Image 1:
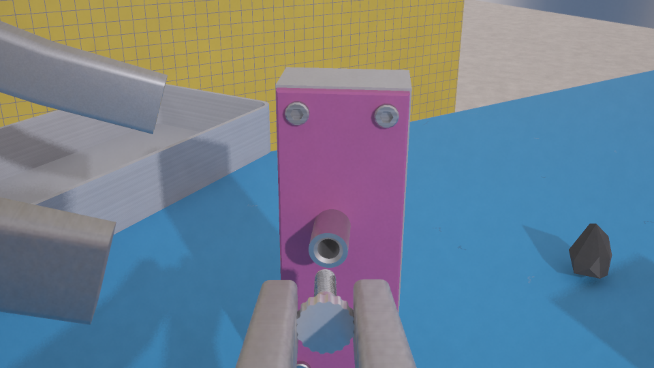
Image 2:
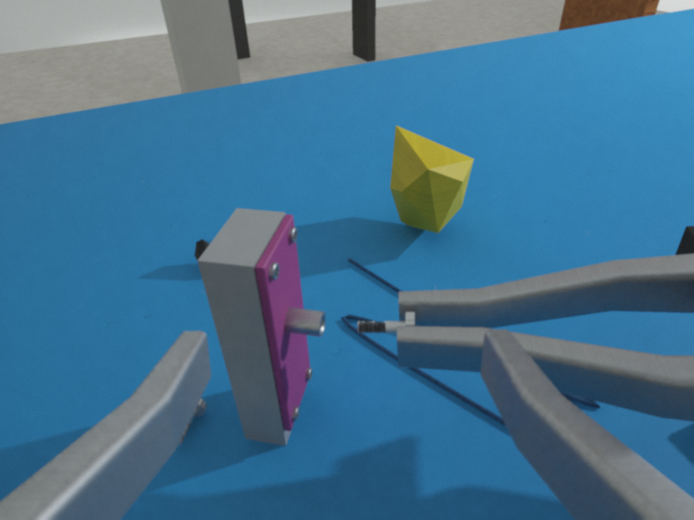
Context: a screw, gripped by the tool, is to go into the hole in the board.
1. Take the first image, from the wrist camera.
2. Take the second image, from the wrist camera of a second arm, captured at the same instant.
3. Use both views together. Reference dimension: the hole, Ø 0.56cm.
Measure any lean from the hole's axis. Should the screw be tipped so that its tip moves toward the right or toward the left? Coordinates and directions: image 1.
Its tip should move toward the right.
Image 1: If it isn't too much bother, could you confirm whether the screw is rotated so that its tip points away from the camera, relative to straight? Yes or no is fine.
Yes
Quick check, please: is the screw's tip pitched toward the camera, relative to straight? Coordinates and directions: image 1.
No
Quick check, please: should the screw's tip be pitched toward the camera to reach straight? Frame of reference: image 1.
Yes
